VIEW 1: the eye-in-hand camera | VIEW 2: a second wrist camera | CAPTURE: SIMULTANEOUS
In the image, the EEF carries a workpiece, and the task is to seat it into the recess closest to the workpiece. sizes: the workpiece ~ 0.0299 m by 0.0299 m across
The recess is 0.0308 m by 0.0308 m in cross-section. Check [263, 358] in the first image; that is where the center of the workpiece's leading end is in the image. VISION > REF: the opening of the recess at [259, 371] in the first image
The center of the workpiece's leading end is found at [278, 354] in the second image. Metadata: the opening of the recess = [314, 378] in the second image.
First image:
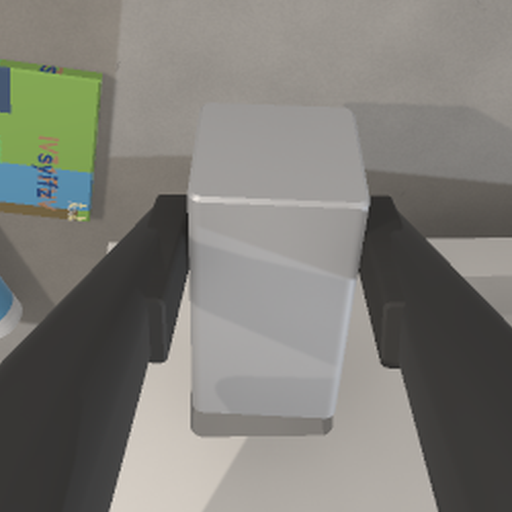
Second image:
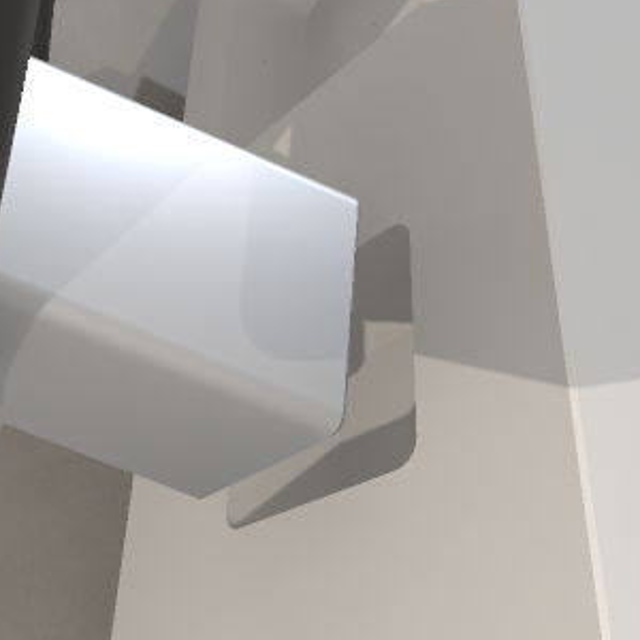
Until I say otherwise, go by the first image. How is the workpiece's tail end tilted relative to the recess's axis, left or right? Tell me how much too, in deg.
Right, 1 degree
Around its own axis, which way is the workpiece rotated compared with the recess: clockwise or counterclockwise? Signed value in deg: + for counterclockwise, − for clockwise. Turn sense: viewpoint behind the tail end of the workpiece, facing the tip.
-3
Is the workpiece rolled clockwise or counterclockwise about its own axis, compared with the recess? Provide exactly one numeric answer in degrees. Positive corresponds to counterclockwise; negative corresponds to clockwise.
-3
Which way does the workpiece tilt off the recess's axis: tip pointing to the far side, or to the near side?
Near side
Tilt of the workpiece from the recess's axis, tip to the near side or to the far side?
Near side
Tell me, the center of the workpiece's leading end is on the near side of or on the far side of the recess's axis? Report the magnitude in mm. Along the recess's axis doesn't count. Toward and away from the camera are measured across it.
Far side, 0.2 mm
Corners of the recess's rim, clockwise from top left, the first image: [193, 315], [319, 313], [334, 435], [189, 437]
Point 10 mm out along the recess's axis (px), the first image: [260, 346]
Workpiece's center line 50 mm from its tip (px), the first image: [275, 182]
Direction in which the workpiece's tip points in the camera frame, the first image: [-0.01, 0.82, 0.58]
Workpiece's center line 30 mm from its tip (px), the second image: [45, 258]
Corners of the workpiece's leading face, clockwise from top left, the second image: [230, 299], [360, 199], [344, 430], [201, 498]
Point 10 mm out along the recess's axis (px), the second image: [244, 345]
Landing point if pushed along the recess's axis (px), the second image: [314, 371]
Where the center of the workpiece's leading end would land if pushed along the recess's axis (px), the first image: [263, 370]
